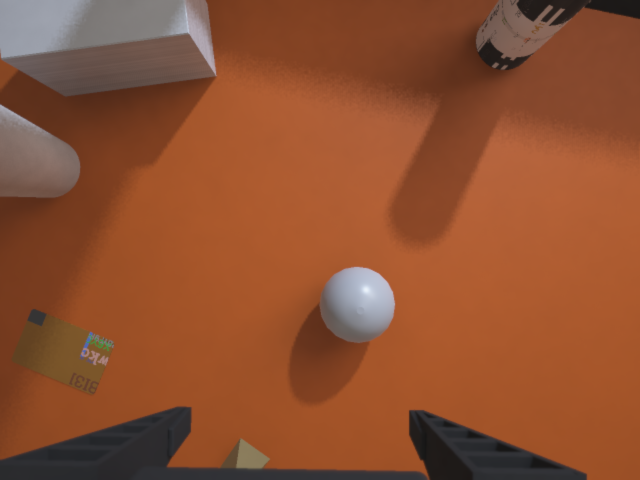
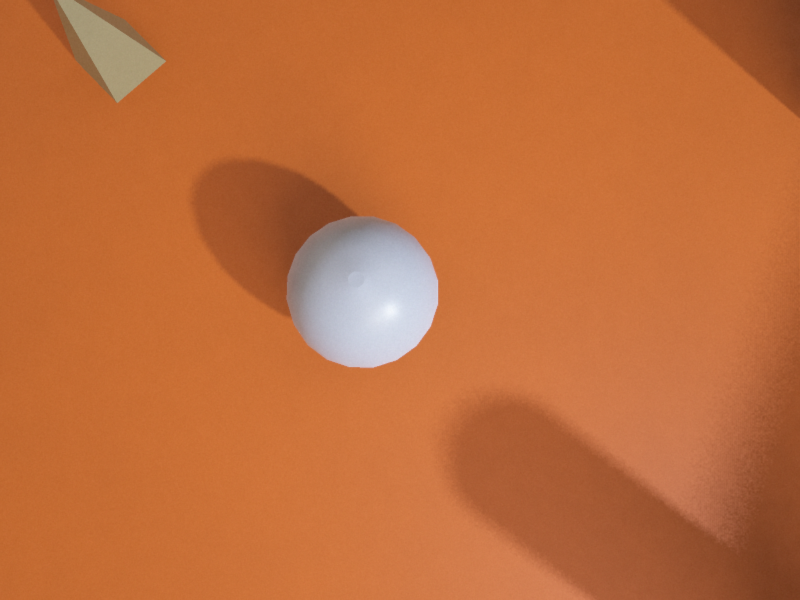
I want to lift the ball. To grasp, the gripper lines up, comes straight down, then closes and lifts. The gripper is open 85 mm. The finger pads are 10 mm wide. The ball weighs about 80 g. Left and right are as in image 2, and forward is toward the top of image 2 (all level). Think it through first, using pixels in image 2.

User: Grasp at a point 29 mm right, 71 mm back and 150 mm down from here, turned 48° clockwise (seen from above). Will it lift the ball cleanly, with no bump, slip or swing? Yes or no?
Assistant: Open fingertips: (303, 429) and (504, 309)
Their height above the table: 56 mm
Way in: clear.
Between the pads: nothing. They close 11 mm to the side of it.
Answer: No
